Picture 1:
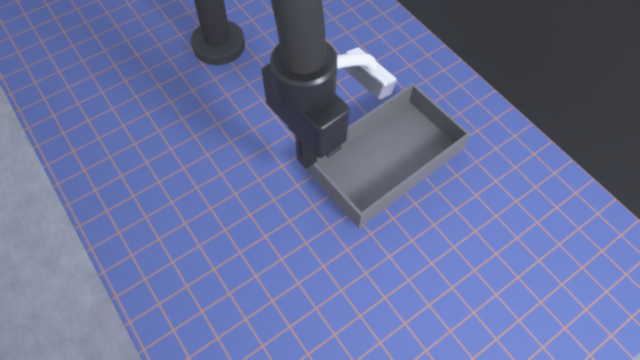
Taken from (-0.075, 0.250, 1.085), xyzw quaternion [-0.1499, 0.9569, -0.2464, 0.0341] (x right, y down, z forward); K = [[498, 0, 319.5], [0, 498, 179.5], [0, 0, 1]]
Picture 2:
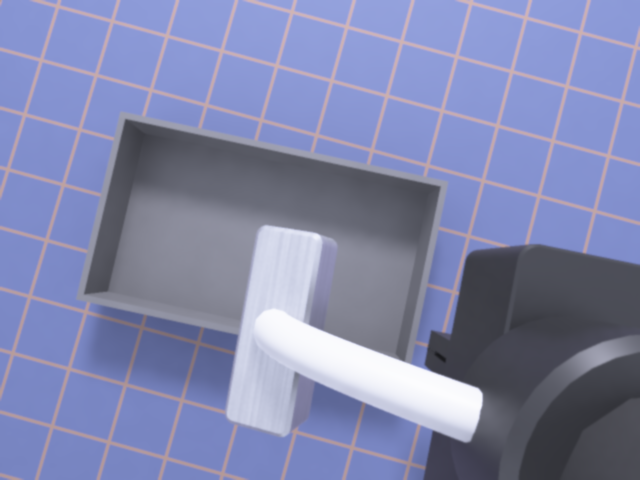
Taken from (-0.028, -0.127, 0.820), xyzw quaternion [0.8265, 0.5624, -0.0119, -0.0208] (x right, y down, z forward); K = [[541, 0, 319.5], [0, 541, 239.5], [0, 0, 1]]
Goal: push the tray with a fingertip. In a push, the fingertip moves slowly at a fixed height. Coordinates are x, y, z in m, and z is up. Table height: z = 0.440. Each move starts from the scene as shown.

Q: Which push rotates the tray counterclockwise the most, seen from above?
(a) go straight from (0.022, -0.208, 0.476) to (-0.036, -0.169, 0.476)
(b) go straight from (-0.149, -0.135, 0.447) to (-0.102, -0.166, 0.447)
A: (b)
